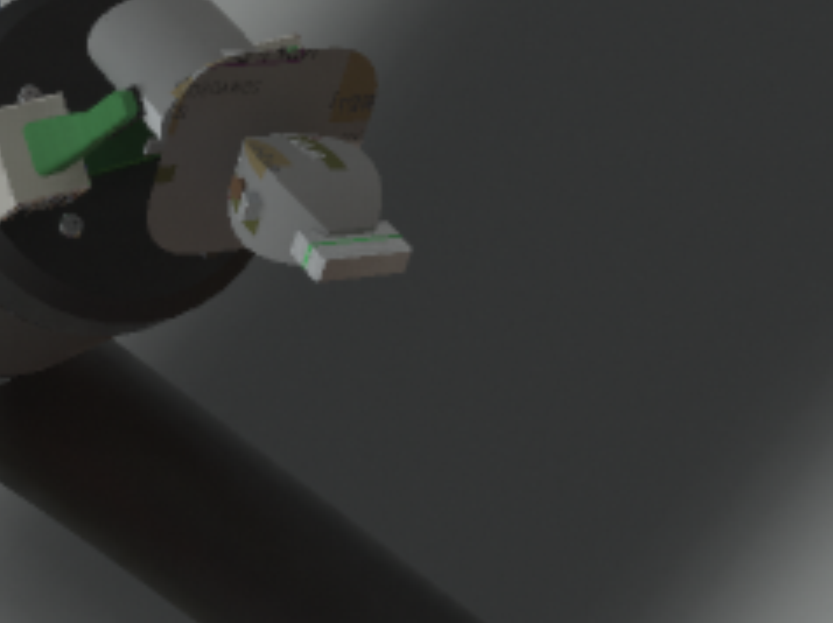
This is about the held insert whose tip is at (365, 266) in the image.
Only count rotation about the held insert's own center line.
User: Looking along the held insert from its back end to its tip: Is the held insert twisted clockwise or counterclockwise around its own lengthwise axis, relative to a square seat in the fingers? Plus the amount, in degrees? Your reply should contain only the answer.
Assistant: Counterclockwise, 12°
